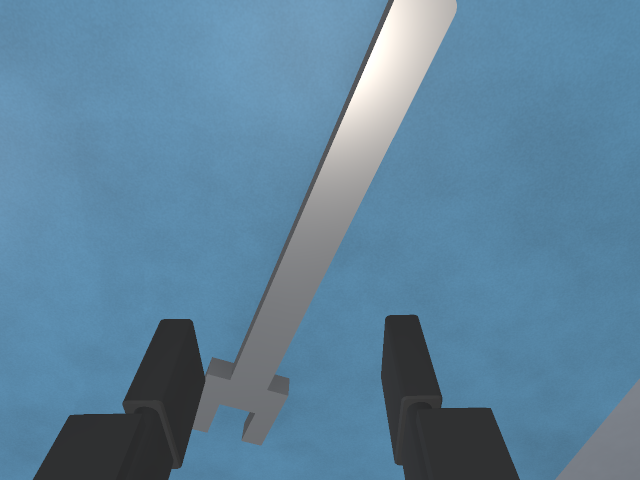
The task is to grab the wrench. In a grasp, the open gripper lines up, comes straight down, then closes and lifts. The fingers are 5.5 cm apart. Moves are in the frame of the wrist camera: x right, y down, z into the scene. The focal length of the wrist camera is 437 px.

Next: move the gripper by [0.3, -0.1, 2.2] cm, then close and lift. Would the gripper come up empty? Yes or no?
Yes
